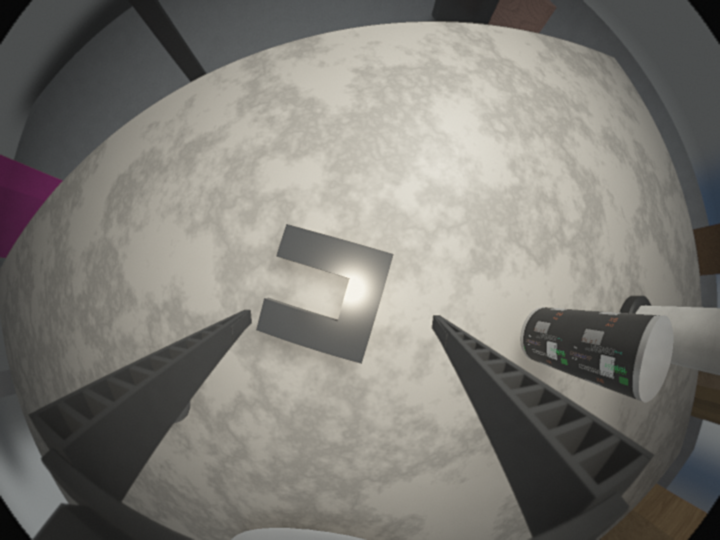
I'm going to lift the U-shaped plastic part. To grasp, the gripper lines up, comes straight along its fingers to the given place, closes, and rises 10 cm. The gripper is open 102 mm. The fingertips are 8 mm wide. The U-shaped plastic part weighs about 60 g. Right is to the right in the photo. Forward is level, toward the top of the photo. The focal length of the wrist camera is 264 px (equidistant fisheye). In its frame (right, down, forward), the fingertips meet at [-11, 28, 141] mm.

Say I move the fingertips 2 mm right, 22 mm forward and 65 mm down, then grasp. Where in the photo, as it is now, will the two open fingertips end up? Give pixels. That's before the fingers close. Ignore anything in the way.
[285, 280] and [412, 283]

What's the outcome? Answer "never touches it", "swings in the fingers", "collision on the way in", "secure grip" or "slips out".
secure grip
